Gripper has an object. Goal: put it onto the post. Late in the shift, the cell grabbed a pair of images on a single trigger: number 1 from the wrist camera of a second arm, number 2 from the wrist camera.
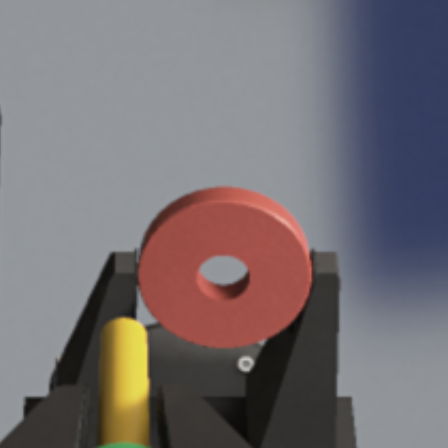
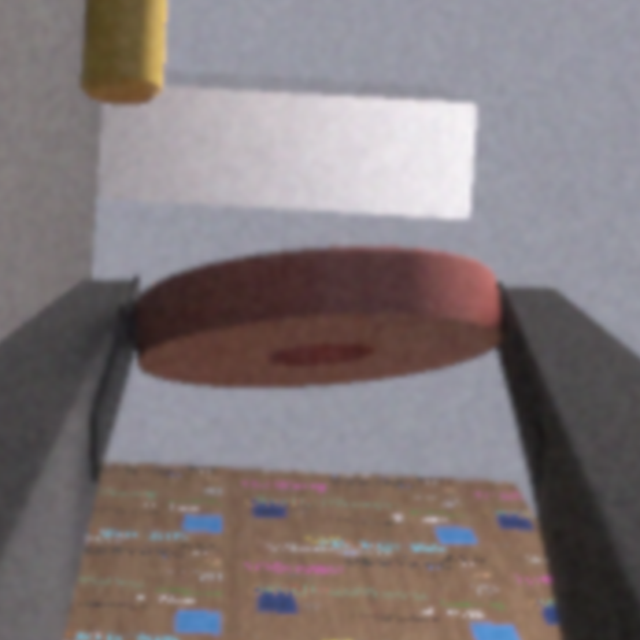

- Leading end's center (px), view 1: (223, 278)
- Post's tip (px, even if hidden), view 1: (123, 333)
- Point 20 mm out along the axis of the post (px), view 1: (123, 264)
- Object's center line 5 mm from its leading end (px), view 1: (223, 263)
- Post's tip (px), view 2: (120, 96)
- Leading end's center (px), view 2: (315, 291)
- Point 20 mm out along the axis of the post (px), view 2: (108, 321)
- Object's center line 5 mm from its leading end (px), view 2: (319, 350)
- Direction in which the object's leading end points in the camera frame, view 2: [-0.07, -0.93, 0.35]
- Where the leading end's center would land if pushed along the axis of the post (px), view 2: (318, 95)
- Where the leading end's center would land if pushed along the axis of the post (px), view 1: (232, 339)
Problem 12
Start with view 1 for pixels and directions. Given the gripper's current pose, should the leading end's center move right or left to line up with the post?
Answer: Left
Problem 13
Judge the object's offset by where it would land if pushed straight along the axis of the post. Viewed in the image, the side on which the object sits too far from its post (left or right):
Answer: Right
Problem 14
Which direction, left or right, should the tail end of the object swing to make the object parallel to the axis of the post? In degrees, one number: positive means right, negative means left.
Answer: -5
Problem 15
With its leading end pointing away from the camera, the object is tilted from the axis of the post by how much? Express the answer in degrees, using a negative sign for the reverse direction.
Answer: -3
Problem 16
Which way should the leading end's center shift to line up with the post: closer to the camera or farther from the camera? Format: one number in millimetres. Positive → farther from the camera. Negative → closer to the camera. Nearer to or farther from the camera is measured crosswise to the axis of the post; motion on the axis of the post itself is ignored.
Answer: -2.8
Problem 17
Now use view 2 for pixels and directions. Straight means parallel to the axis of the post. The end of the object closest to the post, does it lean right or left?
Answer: It leans left.
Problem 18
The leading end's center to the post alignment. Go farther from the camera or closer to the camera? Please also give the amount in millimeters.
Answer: Farther, 2.3 mm
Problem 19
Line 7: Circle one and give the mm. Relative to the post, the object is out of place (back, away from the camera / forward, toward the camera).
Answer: Forward, toward the camera, 2.3 mm
